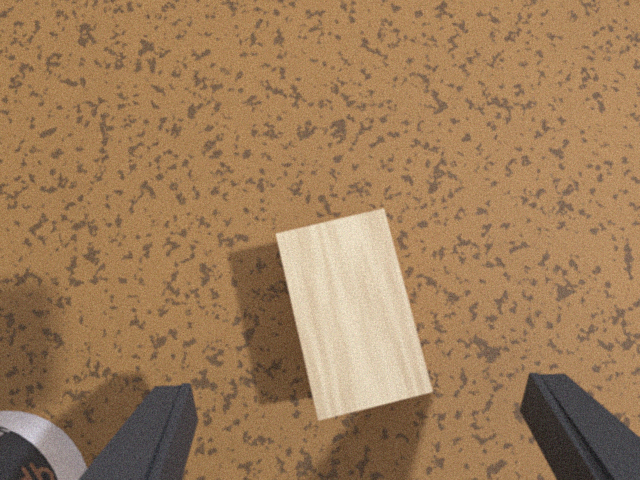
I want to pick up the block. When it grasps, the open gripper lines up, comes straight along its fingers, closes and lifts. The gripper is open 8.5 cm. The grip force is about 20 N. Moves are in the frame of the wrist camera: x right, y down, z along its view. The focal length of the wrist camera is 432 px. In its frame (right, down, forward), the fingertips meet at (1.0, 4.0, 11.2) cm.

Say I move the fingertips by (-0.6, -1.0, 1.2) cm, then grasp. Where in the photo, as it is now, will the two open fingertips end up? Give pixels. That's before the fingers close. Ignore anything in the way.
(185, 351) and (481, 343)

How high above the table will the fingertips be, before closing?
2.8 cm

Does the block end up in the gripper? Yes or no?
Yes

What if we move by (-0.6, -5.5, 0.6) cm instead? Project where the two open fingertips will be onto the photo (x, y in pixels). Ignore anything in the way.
(180, 192) and (492, 183)

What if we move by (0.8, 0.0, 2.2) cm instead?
(241, 374) and (514, 366)
